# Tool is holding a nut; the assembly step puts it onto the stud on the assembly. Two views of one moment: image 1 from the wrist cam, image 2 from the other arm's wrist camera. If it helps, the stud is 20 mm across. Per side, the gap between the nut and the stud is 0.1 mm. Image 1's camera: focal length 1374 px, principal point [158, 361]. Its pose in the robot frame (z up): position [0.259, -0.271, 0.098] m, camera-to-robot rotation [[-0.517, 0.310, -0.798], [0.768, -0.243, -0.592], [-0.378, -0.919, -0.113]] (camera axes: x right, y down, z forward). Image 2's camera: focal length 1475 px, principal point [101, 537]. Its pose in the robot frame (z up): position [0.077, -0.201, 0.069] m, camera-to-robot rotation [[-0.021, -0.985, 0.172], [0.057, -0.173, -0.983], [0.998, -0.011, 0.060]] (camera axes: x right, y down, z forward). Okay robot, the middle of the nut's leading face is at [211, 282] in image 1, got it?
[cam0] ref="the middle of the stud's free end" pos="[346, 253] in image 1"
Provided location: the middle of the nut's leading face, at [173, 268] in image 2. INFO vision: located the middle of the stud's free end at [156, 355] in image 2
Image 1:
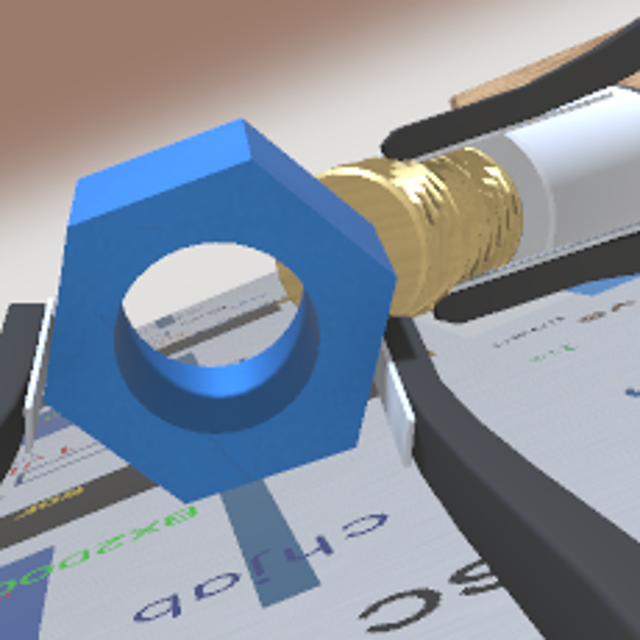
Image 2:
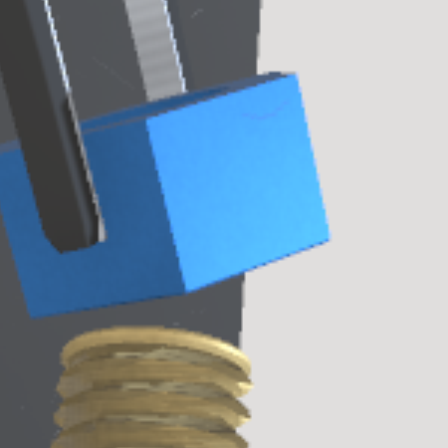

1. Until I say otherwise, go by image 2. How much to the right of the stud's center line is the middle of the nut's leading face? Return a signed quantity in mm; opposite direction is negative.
1.1
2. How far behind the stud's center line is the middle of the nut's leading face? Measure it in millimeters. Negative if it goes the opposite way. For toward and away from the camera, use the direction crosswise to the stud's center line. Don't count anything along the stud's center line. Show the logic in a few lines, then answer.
Image 2: leading end at [173, 268], stud at [156, 355]
Image 1: leading end at [211, 282], stud at [346, 253]
Let g be the gap along the axis, d the offset away from image 2's camera, and s the offset to the right in image 2
s ≈ 1.1 mm
In image 2 it looks 9.6 mm out along the axis: 0.95 g - 0.3 d = 9.6
In image 1 it looks 14.8 mm out along the axis: 0.46 g + 0.88 d - 0.06 s = 14.8
Solving: g = 13.3 mm, d = 10.0 mm
So: 10.0
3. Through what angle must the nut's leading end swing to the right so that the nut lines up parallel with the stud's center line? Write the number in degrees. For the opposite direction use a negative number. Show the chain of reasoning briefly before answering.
Leading end at [173, 268]
10 mm back along its center line: [151, 177]
If it were straight, that would be at [180, 182]
The difference has a component of 28.6 px to the left
At about 9.17 px/mm, that's 28.6 / 9.17 = 3.1 mm
Its tail end leans asin(3.1 / 10) = 18° that way, so its leading end points to the right
So: -18
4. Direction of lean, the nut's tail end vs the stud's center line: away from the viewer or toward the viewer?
Toward
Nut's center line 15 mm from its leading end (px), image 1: [216, 333]
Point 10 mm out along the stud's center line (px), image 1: [304, 267]
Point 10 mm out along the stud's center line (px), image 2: [164, 262]
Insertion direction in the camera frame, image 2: [-0.08, 0.98, -0.18]
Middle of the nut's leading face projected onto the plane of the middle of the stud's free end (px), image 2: [164, 384]
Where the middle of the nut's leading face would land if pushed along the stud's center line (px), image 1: [270, 263]
